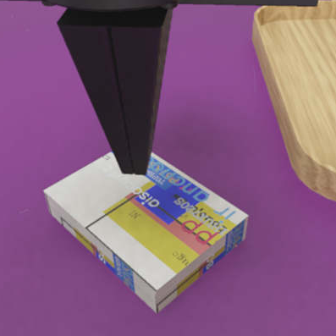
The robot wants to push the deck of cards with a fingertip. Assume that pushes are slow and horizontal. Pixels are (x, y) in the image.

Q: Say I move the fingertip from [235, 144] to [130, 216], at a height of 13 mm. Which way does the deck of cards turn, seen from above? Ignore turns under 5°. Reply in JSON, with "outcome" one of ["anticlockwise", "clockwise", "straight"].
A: {"outcome": "straight"}
